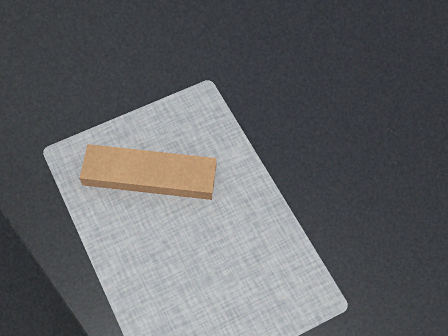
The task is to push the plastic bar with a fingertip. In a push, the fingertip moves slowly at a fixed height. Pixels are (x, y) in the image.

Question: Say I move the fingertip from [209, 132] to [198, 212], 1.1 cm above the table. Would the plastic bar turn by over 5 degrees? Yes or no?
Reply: Yes

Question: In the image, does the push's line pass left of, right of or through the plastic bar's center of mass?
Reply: Right of it

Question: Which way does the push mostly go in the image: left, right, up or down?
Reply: down
